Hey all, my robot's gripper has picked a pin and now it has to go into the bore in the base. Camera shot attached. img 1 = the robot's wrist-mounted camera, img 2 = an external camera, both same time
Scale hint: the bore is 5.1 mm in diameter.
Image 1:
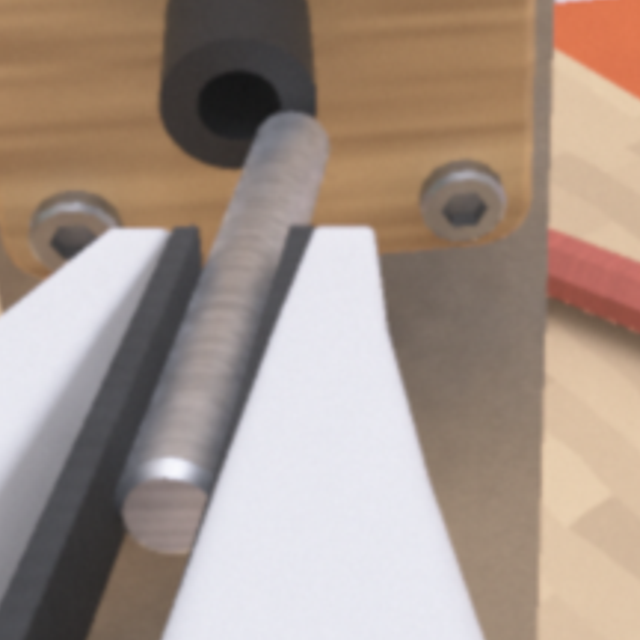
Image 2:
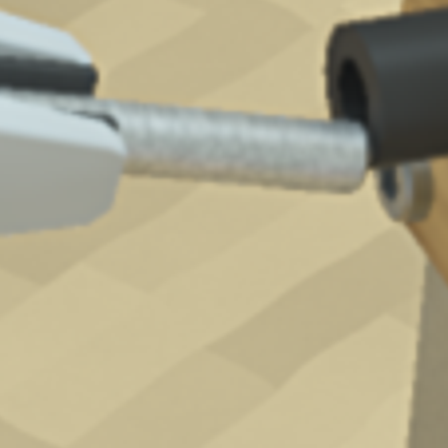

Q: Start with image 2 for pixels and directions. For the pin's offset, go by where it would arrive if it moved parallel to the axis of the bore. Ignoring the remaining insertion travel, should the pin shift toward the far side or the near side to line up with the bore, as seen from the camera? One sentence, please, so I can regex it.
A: It should shift toward the far side.
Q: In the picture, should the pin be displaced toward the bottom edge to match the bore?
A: No
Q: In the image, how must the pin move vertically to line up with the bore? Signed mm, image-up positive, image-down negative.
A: +4.0 mm
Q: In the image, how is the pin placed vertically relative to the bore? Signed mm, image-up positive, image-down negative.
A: -4.0 mm
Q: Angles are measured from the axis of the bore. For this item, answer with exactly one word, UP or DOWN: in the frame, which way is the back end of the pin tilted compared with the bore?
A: UP
